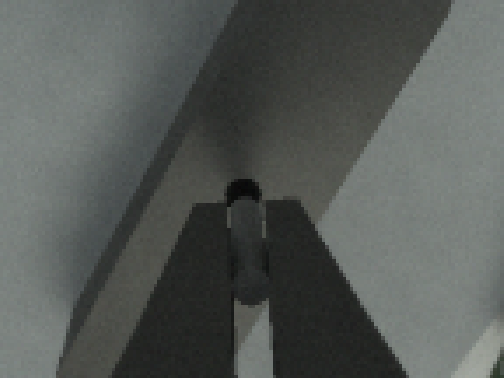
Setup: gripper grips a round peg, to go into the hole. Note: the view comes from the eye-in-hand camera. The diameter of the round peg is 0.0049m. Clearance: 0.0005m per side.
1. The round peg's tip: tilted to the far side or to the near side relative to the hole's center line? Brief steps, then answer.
If it were straight, the round peg would be seen about 26° from end-on
It's seen about 17° from end-on
Its back end leans 26 - 17 = 9° to the near side, so its tip points to the far side
Answer: far side
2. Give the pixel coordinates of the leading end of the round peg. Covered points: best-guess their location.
(245, 212)
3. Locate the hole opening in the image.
(243, 194)
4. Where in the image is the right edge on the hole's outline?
(261, 193)
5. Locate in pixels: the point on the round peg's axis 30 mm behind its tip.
(251, 283)
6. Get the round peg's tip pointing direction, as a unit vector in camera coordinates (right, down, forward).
[-0.06, -0.27, 0.96]
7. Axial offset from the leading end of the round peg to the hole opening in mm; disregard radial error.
6.4 mm
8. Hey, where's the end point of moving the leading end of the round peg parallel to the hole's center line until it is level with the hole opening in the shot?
(244, 194)
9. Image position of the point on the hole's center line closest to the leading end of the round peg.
(244, 212)
